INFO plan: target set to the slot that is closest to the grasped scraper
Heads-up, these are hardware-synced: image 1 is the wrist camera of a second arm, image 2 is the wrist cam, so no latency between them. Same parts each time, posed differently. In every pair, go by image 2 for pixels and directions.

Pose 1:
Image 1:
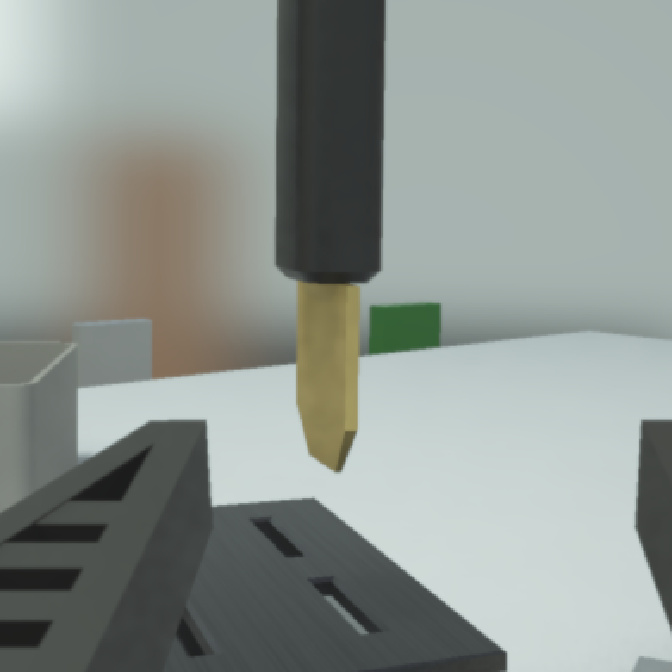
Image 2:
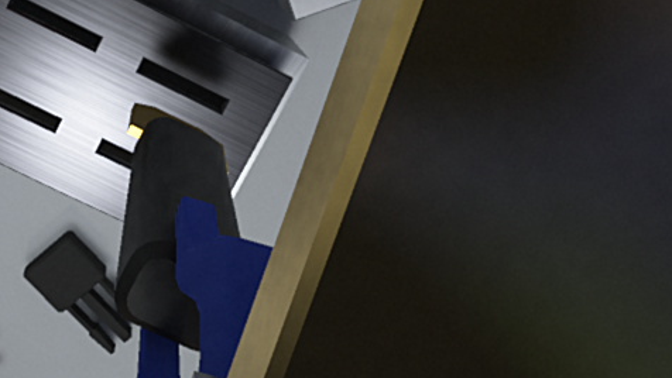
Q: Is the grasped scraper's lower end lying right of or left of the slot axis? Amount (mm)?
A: left, 2.0 mm

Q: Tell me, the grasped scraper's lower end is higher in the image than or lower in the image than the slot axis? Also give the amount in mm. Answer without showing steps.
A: lower, 3.8 mm

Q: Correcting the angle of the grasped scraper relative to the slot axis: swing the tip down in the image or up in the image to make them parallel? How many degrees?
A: 0°

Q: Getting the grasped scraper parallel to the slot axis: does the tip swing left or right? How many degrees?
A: 0°

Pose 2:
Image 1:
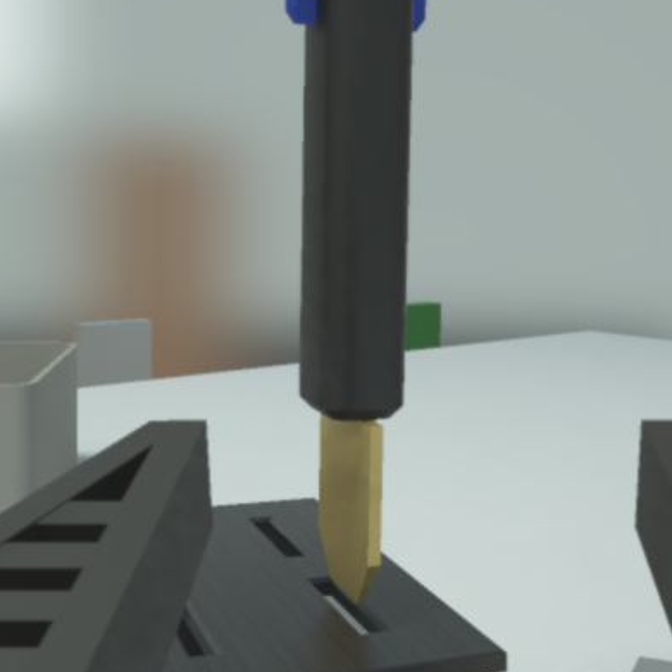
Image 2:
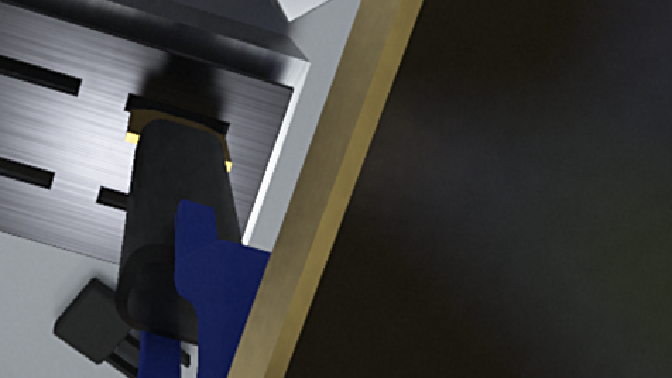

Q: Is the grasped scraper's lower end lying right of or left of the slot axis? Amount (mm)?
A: 0.0 mm

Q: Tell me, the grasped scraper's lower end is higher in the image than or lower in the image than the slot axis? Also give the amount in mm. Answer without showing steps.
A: 0.0 mm

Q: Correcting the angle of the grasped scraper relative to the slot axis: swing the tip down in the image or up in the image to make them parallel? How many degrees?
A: 0°

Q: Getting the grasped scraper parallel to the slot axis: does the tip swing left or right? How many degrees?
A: 0°

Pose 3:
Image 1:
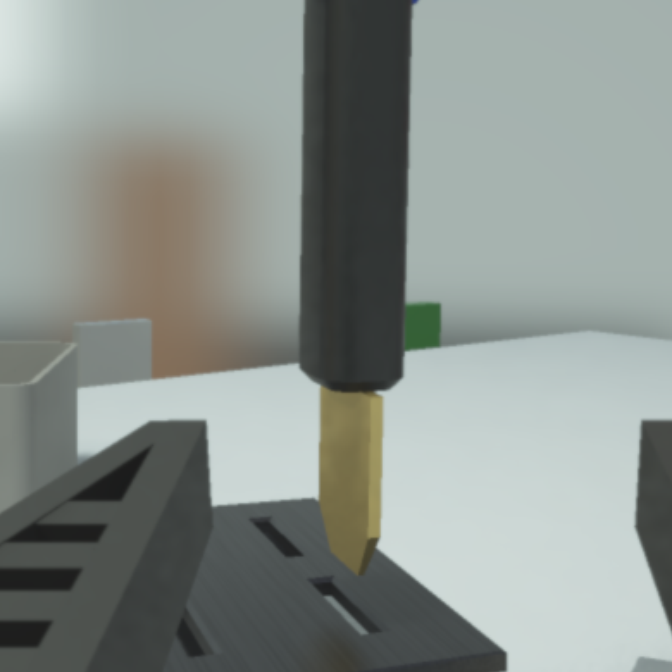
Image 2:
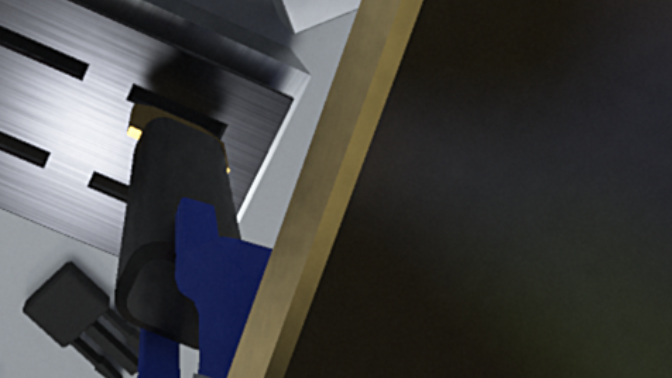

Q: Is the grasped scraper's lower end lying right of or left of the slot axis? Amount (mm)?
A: 0.0 mm

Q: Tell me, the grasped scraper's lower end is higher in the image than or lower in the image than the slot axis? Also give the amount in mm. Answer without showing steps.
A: lower, 0.1 mm

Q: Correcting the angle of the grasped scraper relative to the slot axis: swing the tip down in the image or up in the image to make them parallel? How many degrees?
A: 0°

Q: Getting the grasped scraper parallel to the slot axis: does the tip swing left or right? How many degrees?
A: 0°
